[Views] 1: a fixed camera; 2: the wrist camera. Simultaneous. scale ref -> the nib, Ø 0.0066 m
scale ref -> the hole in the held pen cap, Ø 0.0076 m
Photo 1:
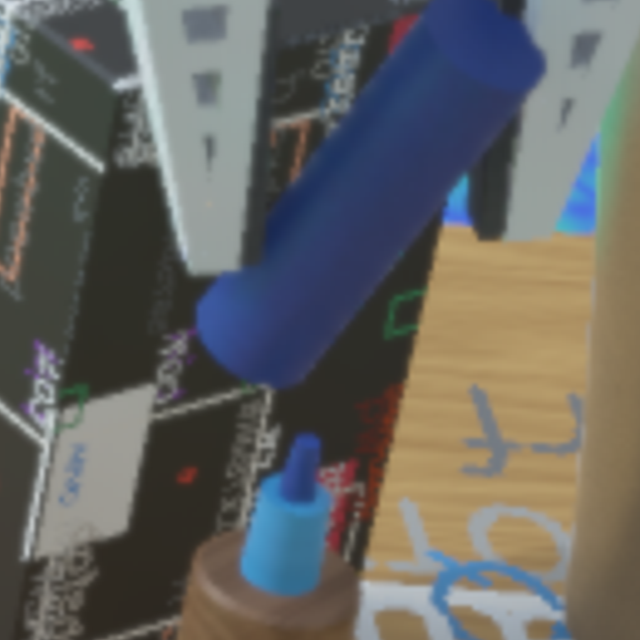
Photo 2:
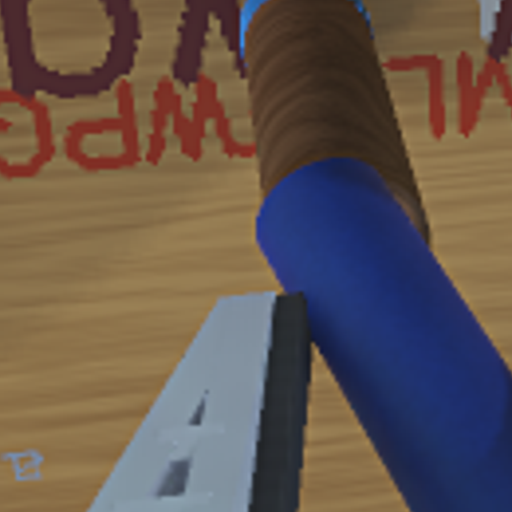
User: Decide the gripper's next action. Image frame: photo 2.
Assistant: Swing the held pen cap's back end 14° left and 16° towards the camera, pivoting on its leading end. Shift the held pen cap 1.9 mm right and 12.4 mm away from the camera. Then guide it straight on.
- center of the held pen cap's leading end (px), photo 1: (251, 340)
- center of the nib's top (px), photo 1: (308, 441)
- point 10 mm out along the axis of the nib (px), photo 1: (329, 343)
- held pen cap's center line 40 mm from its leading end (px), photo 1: (486, 40)
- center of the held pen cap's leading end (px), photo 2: (320, 211)
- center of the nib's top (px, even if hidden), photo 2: (368, 327)
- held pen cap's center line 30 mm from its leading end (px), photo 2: (486, 480)
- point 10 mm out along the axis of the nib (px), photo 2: (381, 391)
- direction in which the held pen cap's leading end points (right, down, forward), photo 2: [-0.49, -0.61, 0.63]
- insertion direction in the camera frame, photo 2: [-0.24, -0.45, 0.86]
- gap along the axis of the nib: 2.0 mm
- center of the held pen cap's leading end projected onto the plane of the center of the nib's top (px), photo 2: (318, 200)
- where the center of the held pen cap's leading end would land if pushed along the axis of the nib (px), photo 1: (247, 359)
